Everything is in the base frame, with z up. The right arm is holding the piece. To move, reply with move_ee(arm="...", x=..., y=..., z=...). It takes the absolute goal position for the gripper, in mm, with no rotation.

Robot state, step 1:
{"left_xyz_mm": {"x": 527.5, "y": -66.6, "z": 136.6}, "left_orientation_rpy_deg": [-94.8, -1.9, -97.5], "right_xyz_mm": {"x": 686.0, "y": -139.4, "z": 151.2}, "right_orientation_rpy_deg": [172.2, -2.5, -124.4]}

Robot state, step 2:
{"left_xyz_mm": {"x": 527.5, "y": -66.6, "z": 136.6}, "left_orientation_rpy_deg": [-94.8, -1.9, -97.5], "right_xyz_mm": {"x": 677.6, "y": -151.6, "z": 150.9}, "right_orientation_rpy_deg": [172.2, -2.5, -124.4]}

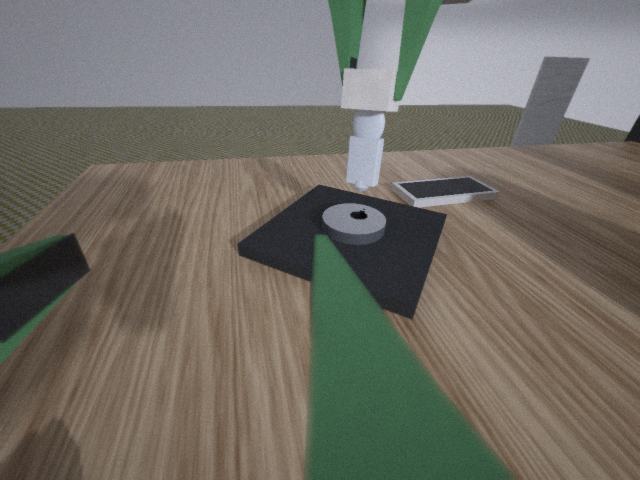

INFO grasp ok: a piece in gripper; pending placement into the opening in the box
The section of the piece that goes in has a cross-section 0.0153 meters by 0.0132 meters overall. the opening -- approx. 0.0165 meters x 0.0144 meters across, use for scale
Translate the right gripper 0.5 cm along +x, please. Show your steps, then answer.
Now at {"x": 677.6, "y": -151.6, "z": 150.9}
Move by {"x": 5.0, "y": 0.0, "z": 0.0}
x: 677.6 + 5.0 = 682.6
y: -151.6 + 0.0 = -151.6
z: 150.9 + 0.0 = 150.9
Final answer: move_ee(arm="right", x=682.6, y=-151.6, z=150.9)
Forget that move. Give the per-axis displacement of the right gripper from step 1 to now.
{"x": -8.4, "y": -12.2, "z": -0.3}
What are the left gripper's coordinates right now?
{"x": 527.5, "y": -66.6, "z": 136.6}
